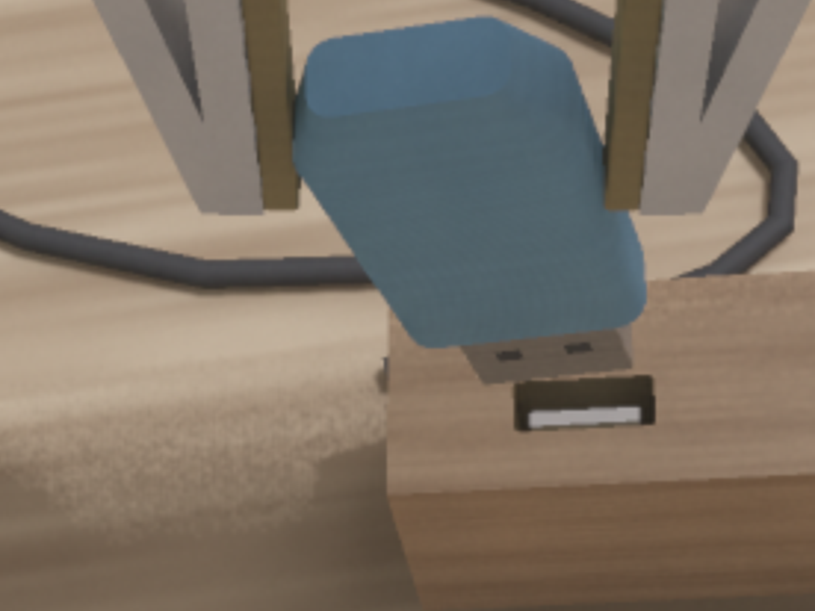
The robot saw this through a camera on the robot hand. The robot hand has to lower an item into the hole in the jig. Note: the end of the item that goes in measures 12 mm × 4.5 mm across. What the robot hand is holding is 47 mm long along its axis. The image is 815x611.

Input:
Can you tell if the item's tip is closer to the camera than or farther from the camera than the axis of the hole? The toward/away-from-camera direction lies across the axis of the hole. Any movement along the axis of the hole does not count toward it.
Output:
closer
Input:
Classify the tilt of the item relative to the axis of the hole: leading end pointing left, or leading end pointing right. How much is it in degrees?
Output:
right, 8°
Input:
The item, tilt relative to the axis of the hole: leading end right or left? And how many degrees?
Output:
right, 8°
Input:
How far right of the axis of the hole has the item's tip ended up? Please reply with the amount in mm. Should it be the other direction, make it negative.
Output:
-1.7
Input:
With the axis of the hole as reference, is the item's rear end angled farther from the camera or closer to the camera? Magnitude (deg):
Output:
closer, 6°
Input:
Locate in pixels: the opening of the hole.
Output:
(583, 403)
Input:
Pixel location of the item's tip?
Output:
(556, 351)
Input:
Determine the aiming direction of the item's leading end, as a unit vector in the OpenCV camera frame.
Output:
[0.23, 0.41, 0.88]
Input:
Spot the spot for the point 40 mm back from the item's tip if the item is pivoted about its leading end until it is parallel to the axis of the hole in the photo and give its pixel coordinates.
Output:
(513, 43)
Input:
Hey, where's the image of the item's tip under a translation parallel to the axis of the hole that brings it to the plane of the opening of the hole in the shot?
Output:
(573, 470)
